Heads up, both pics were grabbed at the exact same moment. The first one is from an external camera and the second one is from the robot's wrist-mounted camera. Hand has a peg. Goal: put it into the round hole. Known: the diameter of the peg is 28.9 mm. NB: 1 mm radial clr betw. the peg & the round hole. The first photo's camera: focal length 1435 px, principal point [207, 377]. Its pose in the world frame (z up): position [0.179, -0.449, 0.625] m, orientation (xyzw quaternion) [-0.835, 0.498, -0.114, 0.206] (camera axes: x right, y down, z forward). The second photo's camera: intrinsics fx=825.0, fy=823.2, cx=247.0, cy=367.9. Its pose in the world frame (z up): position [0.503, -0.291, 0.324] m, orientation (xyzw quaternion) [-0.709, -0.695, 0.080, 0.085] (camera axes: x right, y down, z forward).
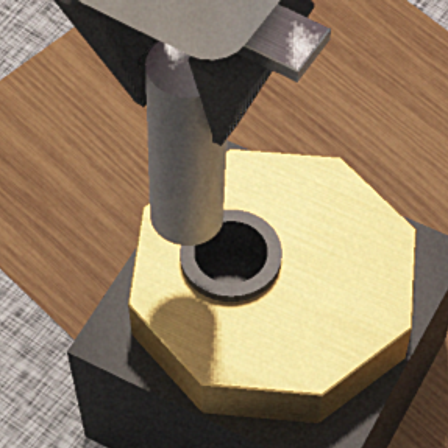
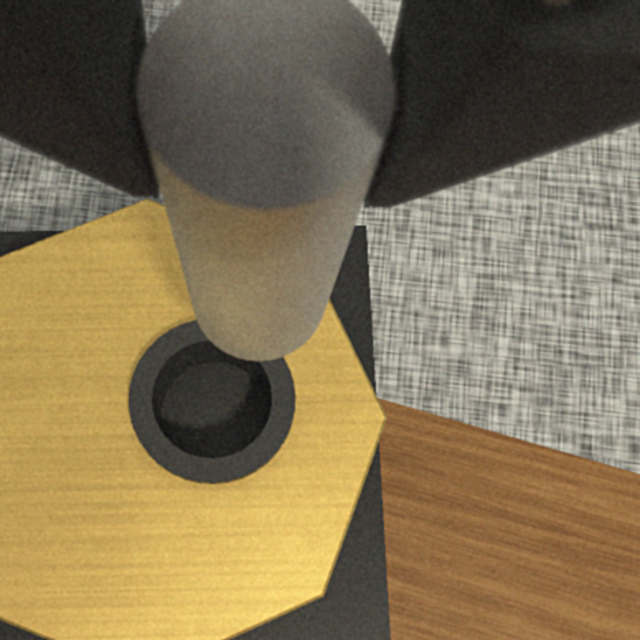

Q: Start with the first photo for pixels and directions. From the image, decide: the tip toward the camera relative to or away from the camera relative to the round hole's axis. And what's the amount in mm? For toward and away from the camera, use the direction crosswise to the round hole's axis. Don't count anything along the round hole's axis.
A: toward, 7.0 mm
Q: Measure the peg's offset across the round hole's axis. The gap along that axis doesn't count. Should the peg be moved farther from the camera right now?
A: Yes
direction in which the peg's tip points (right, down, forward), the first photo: [-0.02, 0.49, 0.87]
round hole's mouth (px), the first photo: [230, 251]
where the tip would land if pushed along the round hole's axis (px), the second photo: [256, 342]
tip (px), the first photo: [186, 215]
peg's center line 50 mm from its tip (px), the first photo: [187, 133]
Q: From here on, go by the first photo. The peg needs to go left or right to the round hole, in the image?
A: Right
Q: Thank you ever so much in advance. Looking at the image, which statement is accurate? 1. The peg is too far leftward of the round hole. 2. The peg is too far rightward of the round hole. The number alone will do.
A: 1
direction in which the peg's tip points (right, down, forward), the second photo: [0.00, 0.18, 0.98]
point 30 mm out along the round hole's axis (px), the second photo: [206, 371]
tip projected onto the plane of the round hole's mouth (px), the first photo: [189, 267]
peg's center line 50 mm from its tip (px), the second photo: [261, 208]
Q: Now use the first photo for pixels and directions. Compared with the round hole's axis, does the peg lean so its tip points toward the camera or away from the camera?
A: toward
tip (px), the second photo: [258, 295]
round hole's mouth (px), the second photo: [212, 398]
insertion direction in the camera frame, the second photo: [0.00, 0.23, 0.97]
